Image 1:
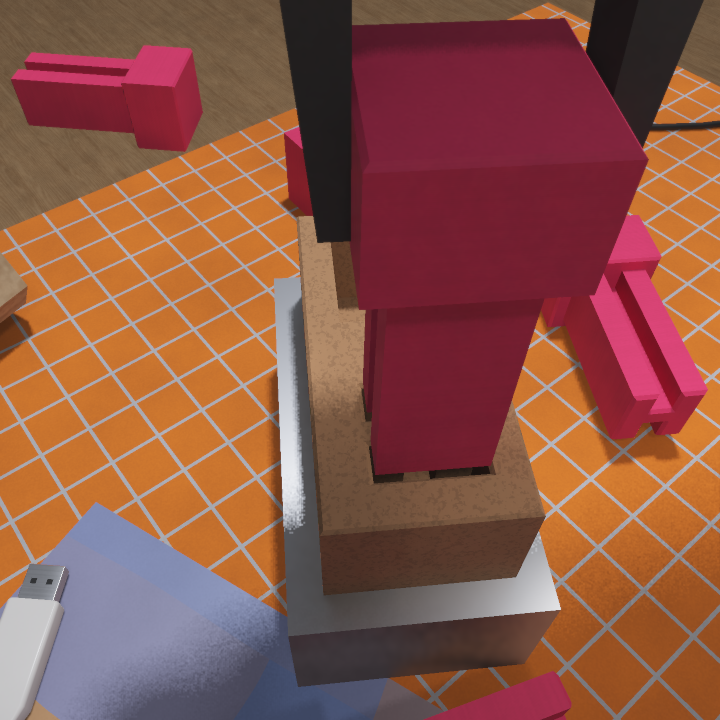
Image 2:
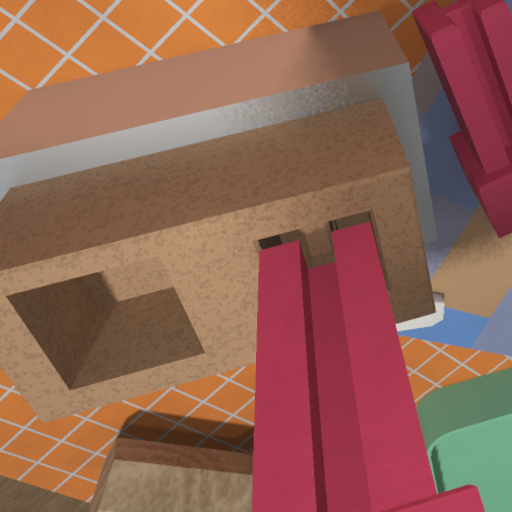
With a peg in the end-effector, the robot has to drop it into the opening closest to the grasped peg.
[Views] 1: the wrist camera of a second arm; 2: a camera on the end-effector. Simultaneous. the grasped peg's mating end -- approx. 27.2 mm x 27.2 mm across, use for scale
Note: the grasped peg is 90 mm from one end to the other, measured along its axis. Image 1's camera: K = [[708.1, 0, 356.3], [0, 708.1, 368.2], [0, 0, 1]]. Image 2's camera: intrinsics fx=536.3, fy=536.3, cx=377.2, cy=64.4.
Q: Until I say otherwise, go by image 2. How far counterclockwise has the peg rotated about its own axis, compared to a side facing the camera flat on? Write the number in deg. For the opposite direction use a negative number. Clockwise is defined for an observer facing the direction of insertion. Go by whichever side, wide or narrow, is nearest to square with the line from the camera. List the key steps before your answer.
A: Across its tip, its midline runs from [278, 285] to [374, 259]
Square to the camera, that would run from [277, 281] to [374, 264]
So it's rolled about 7° counterclockwise
=> 7
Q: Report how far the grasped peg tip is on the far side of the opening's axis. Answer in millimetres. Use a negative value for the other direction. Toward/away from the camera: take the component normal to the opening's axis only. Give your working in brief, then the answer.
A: Image 2: tip at [326, 272], opening at [326, 269]
Image 1: tip at [423, 424], opening at [423, 427]
Let g be the gap along the axis, d the offset away from image 2's camera, and s the offset to the right in image 2
s ≈ 0.0 mm
In image 2 it looks 0.8 mm out along the axis: 0.71 g + 0.7 d = 0.8
In image 1 it looks 0.0 mm across the axis (right is positive): -0.99 d + 0.16 s = 0.0
Solving: g = 1.1 mm, d = 0.0 mm
=> 0.0
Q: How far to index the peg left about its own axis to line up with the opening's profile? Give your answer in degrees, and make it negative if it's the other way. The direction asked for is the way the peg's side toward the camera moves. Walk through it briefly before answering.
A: Across its tip, its midline runs from [278, 285] to [374, 259]
Matched to the opening, that would run from [278, 285] to [374, 259]
So it's rolled about 0°
=> 0
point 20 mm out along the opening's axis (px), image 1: [431, 377]
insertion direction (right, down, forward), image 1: [-0.01, 0.62, 0.78]
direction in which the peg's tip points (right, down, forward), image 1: [-0.02, 0.62, 0.79]
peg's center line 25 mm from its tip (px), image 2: [337, 361]
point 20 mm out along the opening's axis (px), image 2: [334, 336]
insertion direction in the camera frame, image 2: [-0.18, -0.41, 0.90]
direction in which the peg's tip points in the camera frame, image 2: [-0.18, -0.41, 0.90]
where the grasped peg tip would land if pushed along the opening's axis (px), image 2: [326, 269]
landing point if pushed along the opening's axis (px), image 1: [423, 427]
